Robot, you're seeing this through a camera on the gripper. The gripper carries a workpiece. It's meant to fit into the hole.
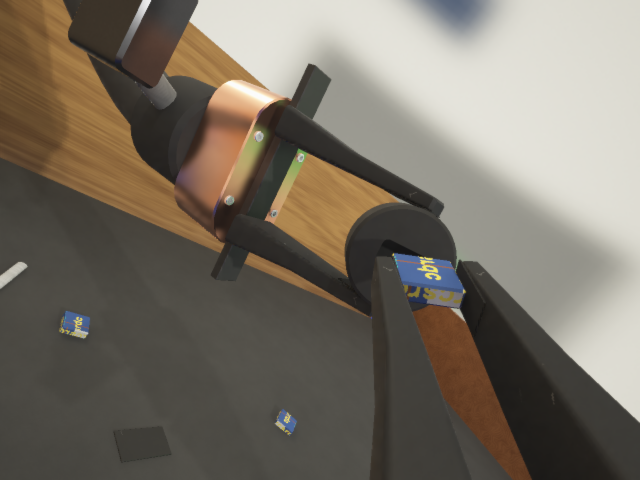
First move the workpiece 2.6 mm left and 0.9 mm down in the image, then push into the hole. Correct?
No. Tilt the workpiece's back end 3° right and 13° up in the image, pivoting on its leading end. Roll it 19° clockwise, as seen from its back end. Then make that move, and guide it straight in.

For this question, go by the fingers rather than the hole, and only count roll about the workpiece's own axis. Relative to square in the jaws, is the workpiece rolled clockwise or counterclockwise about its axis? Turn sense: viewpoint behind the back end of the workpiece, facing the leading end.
Clockwise

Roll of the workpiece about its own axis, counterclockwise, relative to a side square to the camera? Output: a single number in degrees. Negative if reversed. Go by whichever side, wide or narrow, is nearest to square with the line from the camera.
-29
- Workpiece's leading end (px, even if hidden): (419, 264)
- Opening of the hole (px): (406, 261)
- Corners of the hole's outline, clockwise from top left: (385, 237), (438, 264), (426, 284), (374, 258)
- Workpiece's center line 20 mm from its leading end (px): (429, 294)
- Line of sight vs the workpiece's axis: 27°
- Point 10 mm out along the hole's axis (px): (411, 267)
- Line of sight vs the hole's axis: 16°
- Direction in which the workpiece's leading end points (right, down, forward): [0.09, -0.37, 0.92]
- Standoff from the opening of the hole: 9.8 mm
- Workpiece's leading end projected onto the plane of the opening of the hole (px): (413, 258)
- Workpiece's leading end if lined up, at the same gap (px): (411, 267)
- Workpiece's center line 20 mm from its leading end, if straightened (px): (434, 280)
